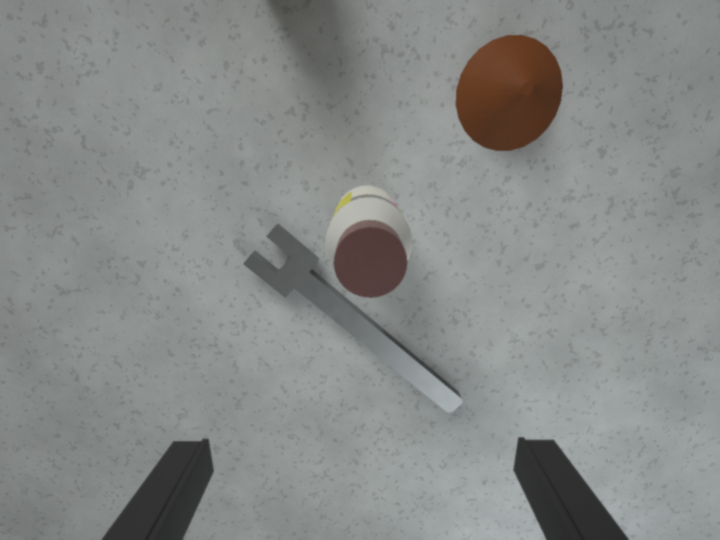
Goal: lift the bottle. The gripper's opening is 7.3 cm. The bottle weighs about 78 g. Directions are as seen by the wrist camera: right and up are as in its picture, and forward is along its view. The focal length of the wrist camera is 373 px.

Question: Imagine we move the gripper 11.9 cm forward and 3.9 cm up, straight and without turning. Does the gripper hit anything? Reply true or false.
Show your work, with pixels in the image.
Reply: Path of the gripper's tip: [363, 453] to [362, 280]
Height above the table: 16.6 cm to 4.0 cm
Nothing is in the way.
Answer: false
